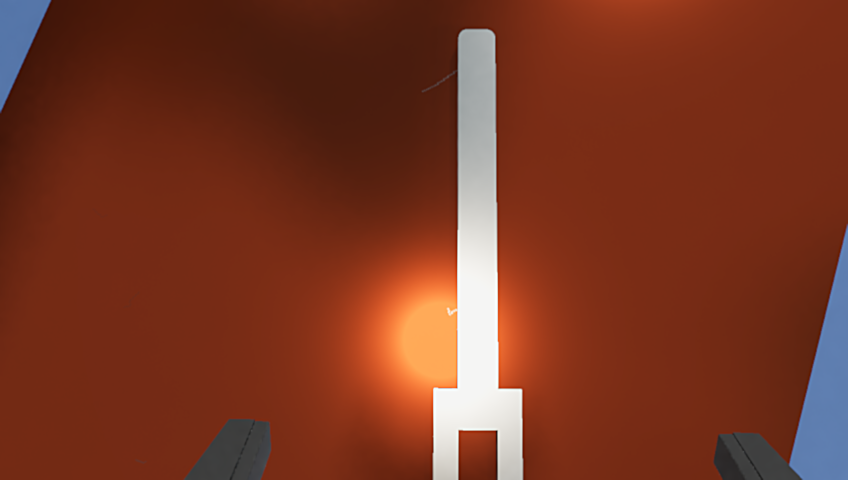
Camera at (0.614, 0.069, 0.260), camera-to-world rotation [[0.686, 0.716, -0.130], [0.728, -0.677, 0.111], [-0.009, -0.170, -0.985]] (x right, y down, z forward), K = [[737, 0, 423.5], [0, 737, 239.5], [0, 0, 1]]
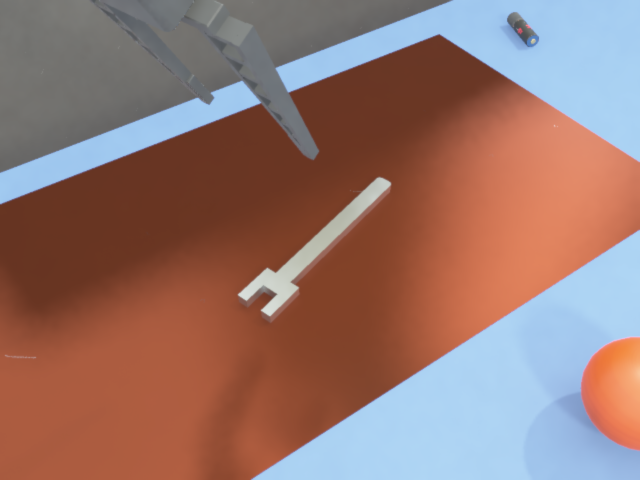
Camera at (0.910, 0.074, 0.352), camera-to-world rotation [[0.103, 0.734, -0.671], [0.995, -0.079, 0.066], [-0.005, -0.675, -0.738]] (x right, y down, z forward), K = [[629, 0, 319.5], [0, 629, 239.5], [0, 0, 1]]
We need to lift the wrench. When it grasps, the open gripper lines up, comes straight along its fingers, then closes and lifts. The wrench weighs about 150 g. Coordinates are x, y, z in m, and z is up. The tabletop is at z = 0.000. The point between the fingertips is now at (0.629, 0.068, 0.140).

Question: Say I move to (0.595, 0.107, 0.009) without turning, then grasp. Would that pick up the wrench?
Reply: No.
